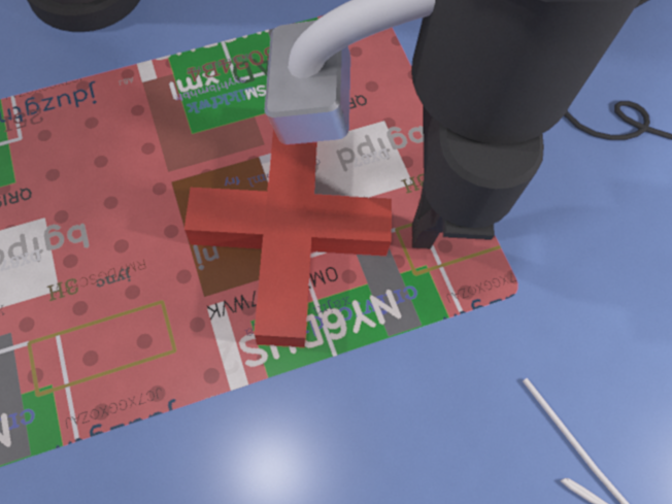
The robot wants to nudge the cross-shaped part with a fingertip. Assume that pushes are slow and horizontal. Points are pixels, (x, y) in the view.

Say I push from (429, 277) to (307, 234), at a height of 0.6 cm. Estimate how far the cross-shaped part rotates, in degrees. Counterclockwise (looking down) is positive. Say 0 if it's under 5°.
6
